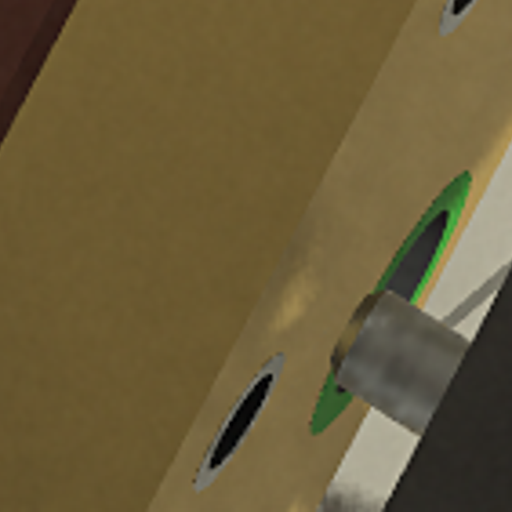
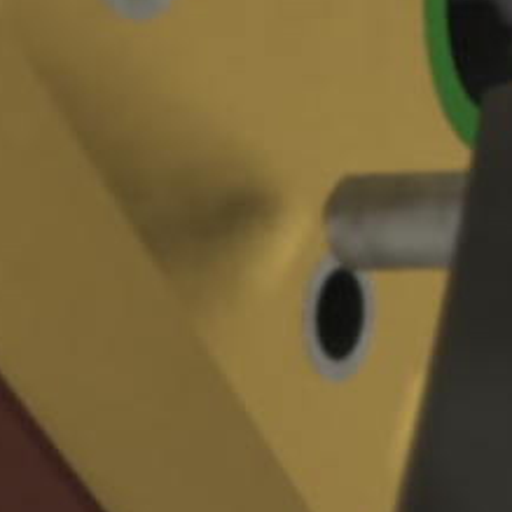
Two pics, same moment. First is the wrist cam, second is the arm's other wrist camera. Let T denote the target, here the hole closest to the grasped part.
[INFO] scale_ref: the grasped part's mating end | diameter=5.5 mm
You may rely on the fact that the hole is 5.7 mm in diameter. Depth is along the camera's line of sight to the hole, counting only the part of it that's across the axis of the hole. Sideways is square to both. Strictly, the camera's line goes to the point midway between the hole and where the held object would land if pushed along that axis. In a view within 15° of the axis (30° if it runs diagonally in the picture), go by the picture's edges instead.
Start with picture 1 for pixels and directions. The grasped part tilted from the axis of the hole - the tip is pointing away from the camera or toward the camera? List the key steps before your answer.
If it were straight, the grasped part would be seen about 81° from end-on
It's seen about 85° from end-on
Its rear end leans 85 - 81 = 4° away from the camera, so its tip points toward the camera
=> Toward
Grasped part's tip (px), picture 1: (349, 327)
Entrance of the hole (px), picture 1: (240, 420)
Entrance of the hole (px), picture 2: (339, 314)
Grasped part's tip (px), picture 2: (338, 223)
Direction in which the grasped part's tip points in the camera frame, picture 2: [-0.95, 0.03, 0.32]
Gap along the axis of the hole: 2.8 mm
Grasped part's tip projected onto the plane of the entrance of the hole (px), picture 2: (295, 221)
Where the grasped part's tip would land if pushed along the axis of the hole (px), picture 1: (306, 298)

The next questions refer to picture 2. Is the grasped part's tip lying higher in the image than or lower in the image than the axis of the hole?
Higher

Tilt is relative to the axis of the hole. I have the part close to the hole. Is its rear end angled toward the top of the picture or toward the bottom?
Top

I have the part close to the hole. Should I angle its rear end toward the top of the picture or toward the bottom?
Bottom
